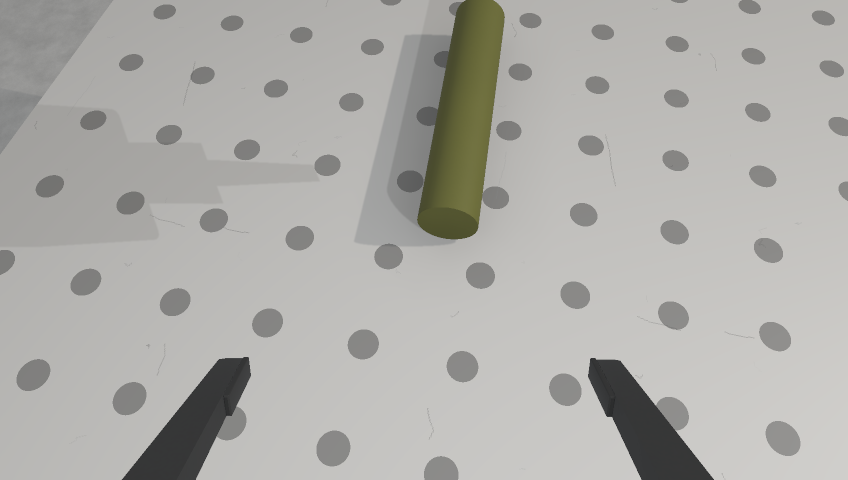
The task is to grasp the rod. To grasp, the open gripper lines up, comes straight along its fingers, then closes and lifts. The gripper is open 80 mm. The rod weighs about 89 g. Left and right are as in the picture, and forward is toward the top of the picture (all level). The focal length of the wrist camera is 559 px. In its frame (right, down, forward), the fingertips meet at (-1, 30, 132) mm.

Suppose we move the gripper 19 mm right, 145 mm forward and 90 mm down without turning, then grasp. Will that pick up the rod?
No
